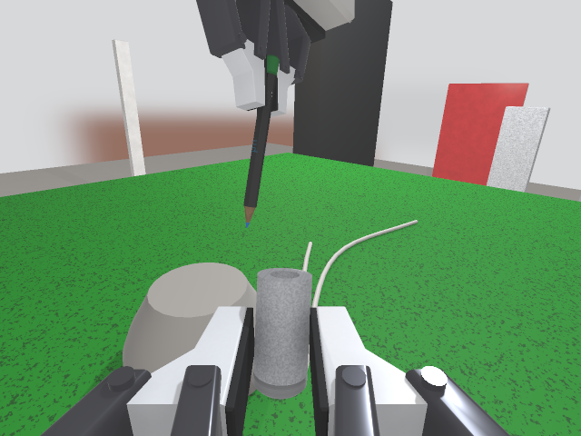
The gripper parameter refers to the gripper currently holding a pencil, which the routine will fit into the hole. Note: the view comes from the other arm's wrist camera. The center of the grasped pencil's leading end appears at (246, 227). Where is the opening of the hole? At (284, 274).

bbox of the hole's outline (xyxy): [270, 270, 299, 278]
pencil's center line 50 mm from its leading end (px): (259, 140)
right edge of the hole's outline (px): (299, 274)
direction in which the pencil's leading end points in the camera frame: [-0.16, 0.98, 0.11]
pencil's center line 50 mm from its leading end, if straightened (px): (250, 140)
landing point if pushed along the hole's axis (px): (246, 231)

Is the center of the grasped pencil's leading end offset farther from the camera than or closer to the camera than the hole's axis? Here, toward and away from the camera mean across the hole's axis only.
farther

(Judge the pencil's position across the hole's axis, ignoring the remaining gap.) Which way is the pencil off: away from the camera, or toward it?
away

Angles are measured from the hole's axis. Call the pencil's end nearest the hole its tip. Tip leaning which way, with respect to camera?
Away from the camera.

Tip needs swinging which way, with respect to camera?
Toward the camera.
